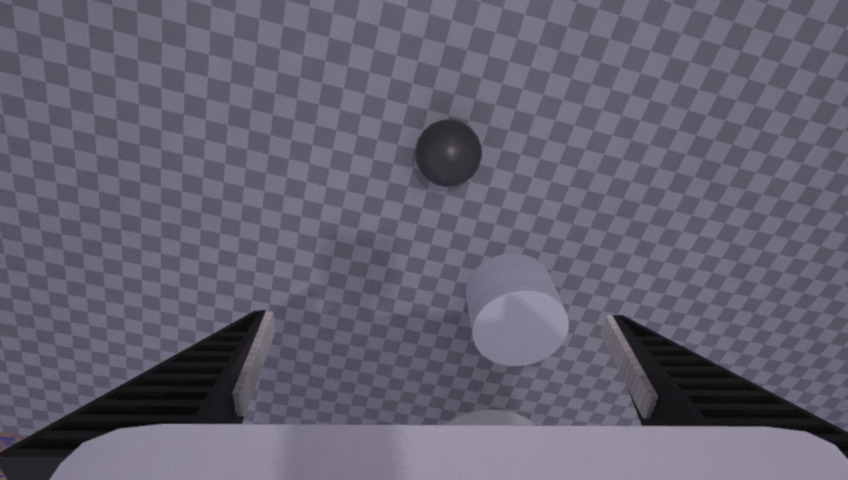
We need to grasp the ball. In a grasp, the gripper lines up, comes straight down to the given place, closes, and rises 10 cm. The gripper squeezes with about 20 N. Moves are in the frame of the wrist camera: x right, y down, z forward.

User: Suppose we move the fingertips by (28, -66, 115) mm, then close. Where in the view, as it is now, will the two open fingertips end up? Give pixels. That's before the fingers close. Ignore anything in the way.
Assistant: (399, 151) and (577, 155)

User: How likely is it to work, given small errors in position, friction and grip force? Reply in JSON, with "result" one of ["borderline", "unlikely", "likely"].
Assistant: {"result": "likely"}

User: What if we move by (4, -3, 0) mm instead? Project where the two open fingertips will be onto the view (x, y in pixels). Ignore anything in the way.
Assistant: (287, 310) and (615, 315)

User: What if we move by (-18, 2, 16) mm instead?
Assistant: (230, 319) and (525, 323)

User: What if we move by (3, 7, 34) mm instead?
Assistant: (314, 324) and (576, 328)

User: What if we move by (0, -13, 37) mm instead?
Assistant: (306, 264) and (565, 269)

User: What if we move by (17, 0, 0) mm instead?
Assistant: (338, 320) and (665, 324)

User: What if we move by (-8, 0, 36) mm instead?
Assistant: (281, 303) and (542, 307)

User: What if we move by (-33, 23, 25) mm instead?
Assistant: (195, 379) and (474, 382)
